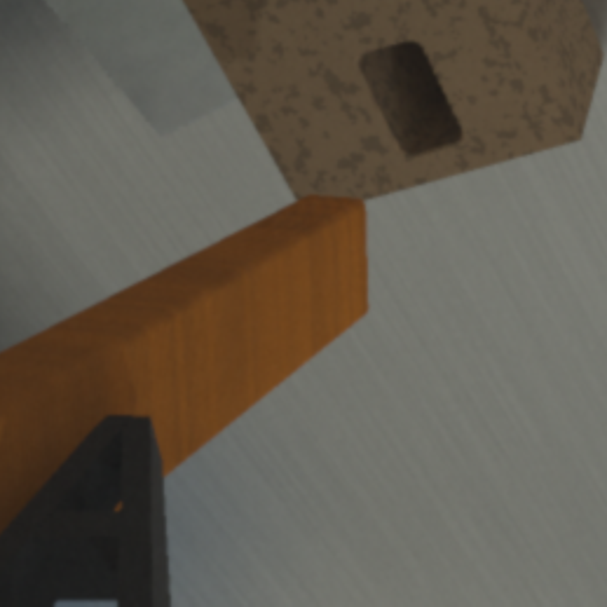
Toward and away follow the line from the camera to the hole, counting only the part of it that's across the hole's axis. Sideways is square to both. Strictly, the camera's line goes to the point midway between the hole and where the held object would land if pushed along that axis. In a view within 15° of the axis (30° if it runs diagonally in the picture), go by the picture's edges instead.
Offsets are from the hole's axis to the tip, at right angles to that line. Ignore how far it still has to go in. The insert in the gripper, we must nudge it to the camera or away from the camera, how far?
To the camera, 12.7 mm.

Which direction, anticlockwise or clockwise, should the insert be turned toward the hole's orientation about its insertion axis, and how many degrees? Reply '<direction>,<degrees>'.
anticlockwise,18

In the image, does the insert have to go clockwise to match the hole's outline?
No.

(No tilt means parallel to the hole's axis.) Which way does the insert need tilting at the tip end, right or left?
Left

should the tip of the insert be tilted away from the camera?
no
